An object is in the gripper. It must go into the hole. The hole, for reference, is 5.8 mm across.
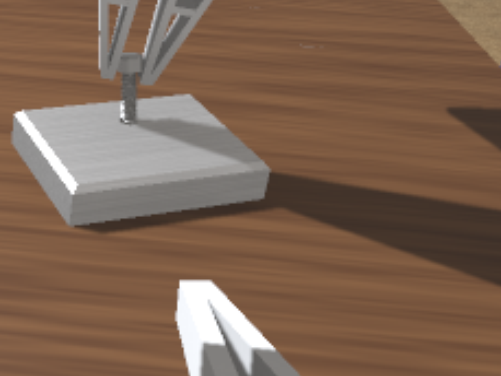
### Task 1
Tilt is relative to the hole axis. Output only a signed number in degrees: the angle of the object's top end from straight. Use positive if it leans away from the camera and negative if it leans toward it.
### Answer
8
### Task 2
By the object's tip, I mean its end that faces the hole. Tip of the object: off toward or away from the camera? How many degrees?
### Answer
Toward, 8°
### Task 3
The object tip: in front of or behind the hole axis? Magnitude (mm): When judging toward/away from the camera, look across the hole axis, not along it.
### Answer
0.0 mm
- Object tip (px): (128, 119)
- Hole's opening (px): (128, 120)
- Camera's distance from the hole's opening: 31.1 cm
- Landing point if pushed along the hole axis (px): (128, 120)
